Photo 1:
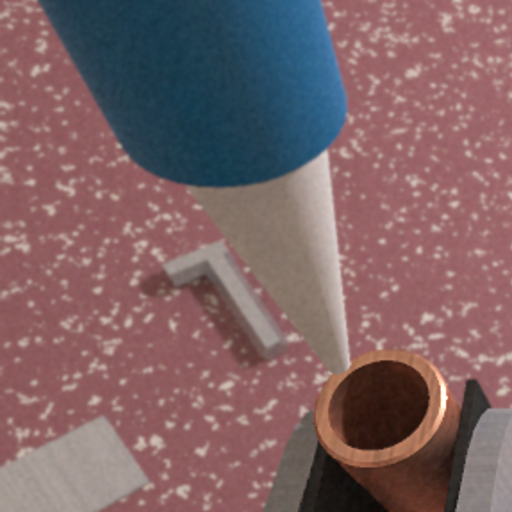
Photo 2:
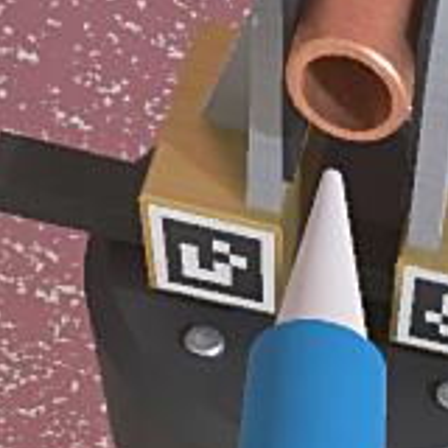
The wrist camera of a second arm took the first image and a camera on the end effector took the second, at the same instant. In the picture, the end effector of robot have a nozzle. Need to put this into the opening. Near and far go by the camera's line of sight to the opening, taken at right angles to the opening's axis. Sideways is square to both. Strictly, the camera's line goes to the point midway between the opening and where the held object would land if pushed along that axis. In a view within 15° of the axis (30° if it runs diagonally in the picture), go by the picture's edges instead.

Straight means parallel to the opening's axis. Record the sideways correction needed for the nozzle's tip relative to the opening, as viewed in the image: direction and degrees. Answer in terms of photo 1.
Right, 9°
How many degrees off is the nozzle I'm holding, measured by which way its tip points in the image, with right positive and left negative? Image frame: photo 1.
-9°
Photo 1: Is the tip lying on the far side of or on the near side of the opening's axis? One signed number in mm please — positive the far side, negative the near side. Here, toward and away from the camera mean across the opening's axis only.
-1.3
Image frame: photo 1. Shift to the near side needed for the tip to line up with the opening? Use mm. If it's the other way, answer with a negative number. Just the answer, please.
-1.3
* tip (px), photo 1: (338, 365)
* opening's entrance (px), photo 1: (379, 404)
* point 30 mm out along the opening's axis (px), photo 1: (242, 229)
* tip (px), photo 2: (332, 177)
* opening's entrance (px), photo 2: (346, 94)
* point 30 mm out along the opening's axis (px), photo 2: (296, 292)
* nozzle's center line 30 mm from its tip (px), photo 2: (318, 376)
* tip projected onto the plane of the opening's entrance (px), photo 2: (350, 105)
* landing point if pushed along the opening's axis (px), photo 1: (380, 417)
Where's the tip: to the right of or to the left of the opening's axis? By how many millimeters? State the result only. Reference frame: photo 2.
right, 0.6 mm
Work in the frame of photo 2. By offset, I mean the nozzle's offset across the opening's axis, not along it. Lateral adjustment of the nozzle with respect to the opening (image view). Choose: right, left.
Left
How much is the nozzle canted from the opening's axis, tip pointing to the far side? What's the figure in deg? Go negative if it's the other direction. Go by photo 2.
7
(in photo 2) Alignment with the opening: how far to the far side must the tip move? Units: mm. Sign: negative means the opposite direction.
-1.3
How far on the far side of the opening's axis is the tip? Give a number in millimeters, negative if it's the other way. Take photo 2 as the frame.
1.3
